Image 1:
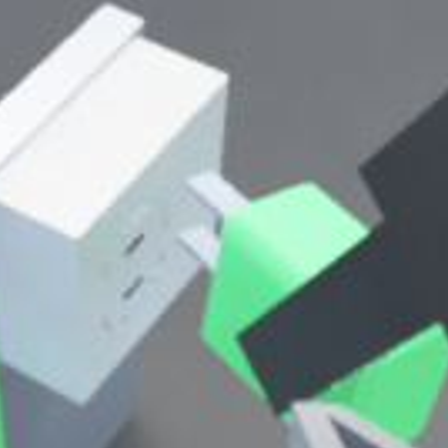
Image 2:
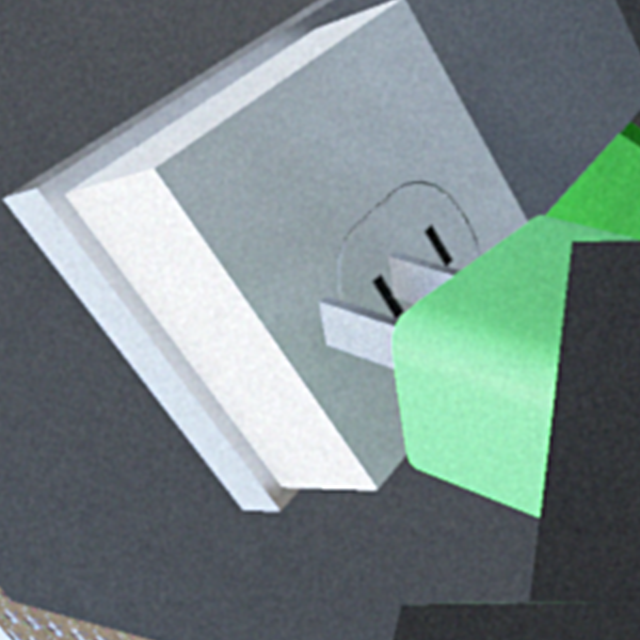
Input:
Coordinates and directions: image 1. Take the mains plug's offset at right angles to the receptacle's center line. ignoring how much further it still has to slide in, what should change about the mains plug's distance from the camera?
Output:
make it farther
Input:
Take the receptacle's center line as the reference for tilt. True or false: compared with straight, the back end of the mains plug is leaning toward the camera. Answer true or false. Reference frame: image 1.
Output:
true
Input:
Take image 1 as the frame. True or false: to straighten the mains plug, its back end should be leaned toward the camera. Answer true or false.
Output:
false
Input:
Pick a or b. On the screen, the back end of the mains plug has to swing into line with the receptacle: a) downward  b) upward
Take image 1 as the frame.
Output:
b
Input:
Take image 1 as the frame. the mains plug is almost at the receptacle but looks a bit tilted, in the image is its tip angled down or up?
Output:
its tip is angled up.
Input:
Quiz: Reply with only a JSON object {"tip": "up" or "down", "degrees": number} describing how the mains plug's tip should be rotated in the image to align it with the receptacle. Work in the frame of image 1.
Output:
{"tip": "down", "degrees": 14}
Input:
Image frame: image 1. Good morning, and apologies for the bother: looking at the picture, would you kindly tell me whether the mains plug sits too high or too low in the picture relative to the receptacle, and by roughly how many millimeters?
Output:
Too high, by 15.7 mm
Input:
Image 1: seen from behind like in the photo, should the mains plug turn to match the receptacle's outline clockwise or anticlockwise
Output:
anticlockwise
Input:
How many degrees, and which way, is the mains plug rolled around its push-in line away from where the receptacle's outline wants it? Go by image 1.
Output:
10° clockwise.
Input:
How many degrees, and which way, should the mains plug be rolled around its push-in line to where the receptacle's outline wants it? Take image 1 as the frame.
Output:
10° counterclockwise.
